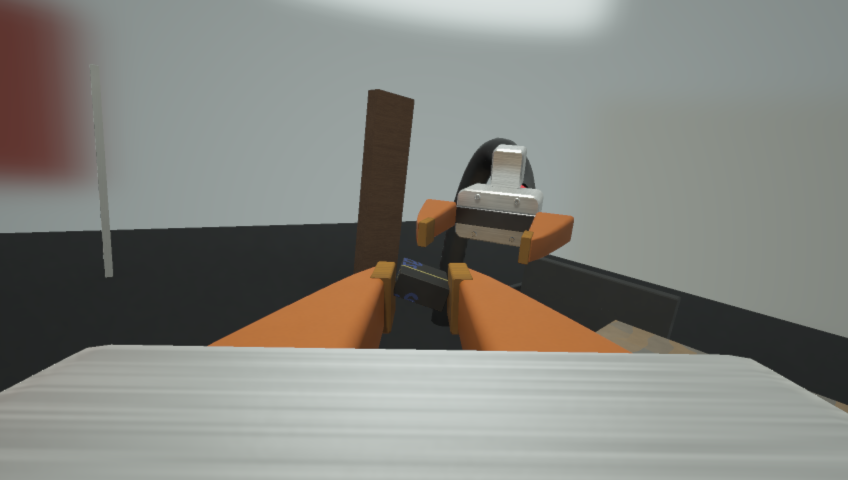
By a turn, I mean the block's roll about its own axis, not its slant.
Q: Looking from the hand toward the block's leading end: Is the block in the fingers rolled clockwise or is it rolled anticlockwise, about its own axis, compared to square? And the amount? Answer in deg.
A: 19° clockwise
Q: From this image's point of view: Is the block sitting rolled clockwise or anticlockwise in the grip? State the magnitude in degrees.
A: 19° clockwise
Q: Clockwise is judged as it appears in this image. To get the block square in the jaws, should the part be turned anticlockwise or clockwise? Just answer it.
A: anticlockwise
